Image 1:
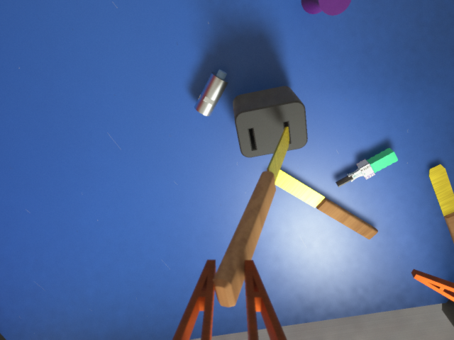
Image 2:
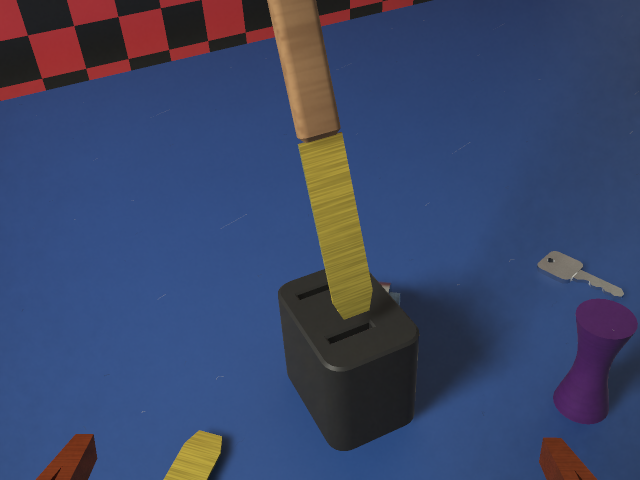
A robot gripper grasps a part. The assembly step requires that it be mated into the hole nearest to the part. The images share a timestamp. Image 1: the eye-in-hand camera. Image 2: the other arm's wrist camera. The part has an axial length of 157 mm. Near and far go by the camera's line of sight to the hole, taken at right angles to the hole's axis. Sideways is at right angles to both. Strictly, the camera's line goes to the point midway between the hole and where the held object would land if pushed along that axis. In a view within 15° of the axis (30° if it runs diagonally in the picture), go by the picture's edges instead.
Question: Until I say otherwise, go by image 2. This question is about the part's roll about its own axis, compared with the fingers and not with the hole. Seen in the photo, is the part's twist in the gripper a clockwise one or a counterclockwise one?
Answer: It's a counterclockwise twist.
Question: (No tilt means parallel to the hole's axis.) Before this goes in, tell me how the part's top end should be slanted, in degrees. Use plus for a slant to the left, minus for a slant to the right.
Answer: -9°
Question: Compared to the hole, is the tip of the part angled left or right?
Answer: Right.
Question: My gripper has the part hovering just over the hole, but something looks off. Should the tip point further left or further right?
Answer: Further left.
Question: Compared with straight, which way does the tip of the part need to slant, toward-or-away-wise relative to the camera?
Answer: Away from the camera
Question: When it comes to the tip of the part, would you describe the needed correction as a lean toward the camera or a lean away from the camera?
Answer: Away
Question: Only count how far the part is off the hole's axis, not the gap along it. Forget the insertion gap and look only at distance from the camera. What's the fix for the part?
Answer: Move it toward the camera.
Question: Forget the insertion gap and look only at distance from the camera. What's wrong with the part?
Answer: Too far from the camera.
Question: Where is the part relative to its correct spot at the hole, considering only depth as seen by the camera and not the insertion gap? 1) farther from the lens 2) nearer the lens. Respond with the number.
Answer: 1
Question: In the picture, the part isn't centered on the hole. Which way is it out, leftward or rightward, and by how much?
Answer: Rightward, 3 mm
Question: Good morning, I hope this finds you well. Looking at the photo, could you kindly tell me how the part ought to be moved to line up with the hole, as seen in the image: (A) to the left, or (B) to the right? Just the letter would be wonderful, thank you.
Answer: A
